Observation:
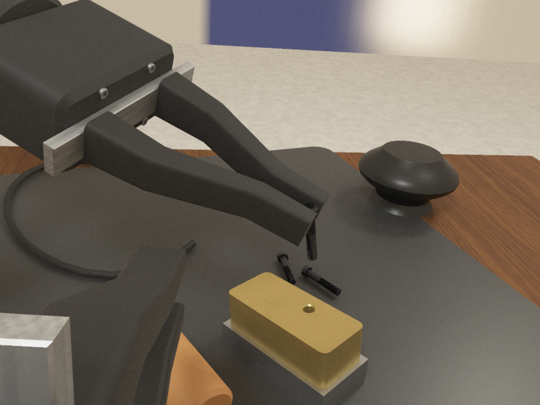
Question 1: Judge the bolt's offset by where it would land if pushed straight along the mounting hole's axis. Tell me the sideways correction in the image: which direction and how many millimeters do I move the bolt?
Left, 0.9 mm
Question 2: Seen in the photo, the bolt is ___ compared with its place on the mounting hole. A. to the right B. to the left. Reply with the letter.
A
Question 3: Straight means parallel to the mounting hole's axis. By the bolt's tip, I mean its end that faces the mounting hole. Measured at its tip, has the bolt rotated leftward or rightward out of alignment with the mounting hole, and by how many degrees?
Rightward, 4.1°
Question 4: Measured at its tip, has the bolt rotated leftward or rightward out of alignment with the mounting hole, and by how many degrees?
Rightward, 4.1°
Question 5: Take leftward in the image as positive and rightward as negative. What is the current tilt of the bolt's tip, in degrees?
-4.1°
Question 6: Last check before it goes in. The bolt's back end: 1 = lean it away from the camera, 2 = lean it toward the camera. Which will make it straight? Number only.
1
